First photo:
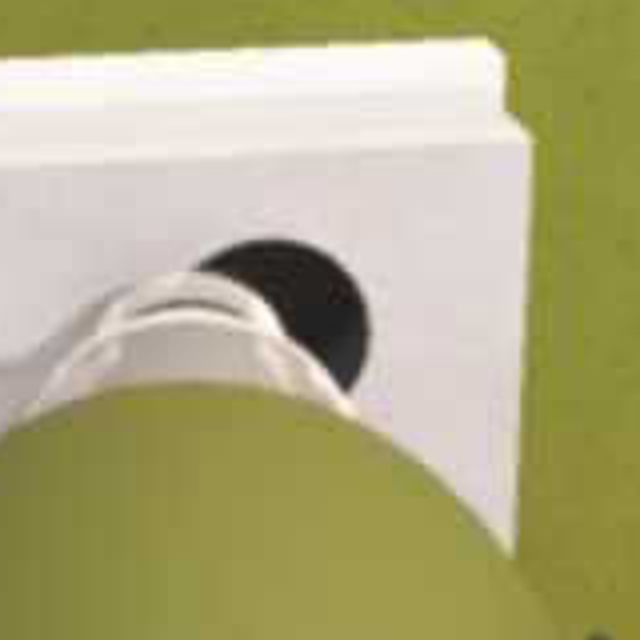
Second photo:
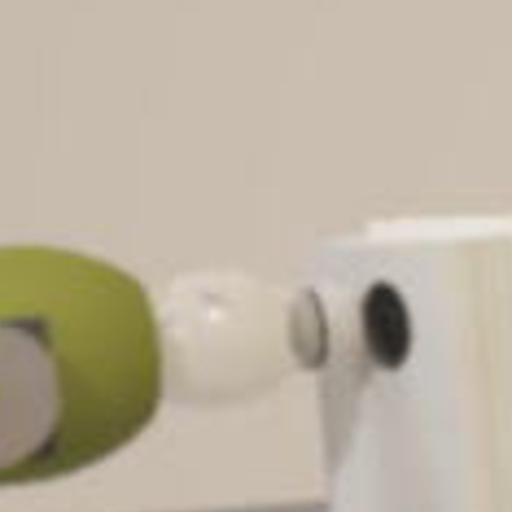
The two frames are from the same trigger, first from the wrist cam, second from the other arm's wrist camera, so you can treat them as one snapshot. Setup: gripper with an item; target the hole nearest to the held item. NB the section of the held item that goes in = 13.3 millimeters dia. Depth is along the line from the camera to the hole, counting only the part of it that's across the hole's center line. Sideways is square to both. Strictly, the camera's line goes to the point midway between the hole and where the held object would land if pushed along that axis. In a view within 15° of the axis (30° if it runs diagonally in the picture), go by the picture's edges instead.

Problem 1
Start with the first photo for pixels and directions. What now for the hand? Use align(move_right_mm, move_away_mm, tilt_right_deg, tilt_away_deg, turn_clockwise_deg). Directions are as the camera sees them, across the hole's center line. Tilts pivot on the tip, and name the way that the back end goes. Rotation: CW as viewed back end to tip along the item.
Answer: align(5.4, 2.6, 7, 4, 0)
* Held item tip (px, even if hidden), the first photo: [188, 361]
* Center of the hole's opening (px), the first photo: [265, 340]
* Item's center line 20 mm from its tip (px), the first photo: [189, 488]
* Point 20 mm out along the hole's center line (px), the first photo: [324, 463]
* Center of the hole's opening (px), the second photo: [386, 325]
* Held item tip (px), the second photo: [346, 325]
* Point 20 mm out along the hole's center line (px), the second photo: [277, 342]
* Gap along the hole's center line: 3.8 mm
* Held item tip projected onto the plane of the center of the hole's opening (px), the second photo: [366, 322]
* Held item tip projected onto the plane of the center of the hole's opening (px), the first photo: [180, 340]
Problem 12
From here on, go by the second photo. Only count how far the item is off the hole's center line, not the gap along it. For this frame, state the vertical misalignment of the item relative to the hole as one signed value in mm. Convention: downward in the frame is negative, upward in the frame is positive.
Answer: +1.0 mm
